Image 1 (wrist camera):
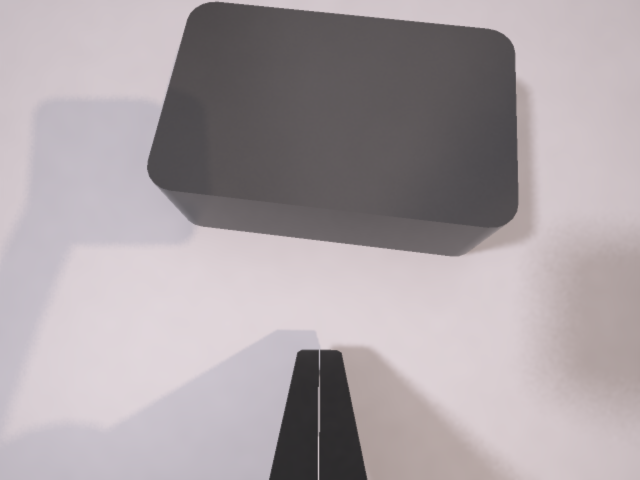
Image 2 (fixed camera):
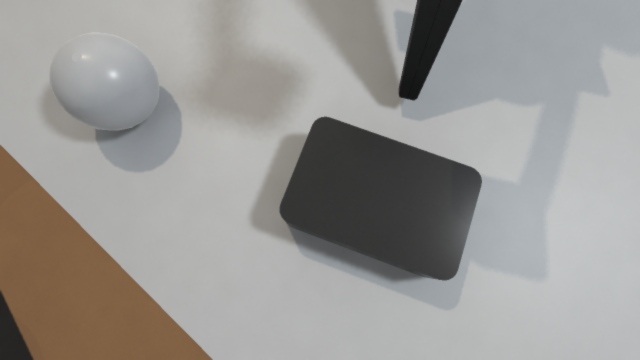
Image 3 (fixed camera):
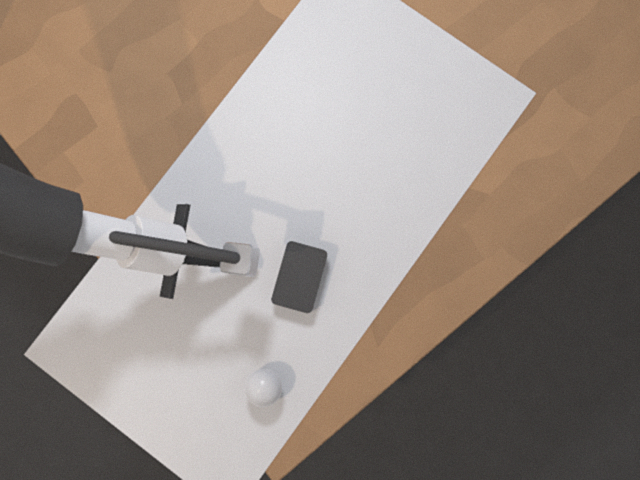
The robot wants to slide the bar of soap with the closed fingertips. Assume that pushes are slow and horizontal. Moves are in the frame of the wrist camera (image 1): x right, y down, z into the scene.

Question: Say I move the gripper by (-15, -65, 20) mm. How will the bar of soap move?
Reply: It slides, and turns clockwise by about 35° (seen from above).
